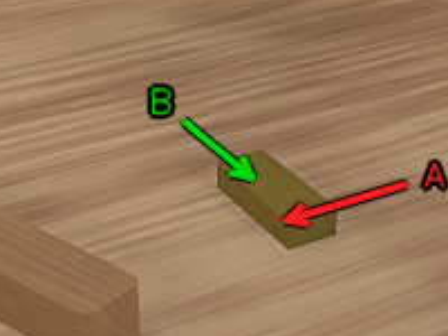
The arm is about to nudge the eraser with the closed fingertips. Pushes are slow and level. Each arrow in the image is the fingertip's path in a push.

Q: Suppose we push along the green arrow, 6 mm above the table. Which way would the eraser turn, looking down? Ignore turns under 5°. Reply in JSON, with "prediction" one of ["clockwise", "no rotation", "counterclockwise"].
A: {"prediction": "no rotation"}
